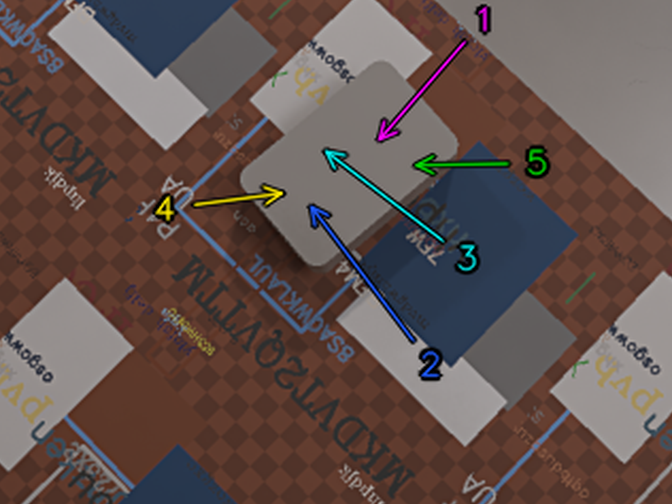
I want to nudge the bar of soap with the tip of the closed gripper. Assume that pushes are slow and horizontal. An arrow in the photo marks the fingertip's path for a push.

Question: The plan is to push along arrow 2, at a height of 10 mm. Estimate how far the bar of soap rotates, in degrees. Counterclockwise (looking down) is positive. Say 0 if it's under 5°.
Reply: -29
